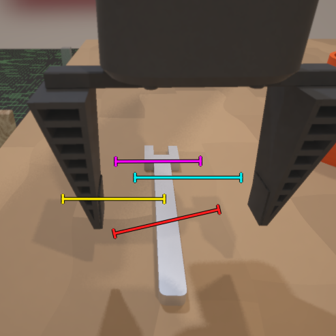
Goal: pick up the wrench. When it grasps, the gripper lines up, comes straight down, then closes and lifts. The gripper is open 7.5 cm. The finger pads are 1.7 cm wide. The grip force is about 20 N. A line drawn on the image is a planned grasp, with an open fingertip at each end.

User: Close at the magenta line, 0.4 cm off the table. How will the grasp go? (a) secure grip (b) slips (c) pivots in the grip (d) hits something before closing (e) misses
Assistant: a
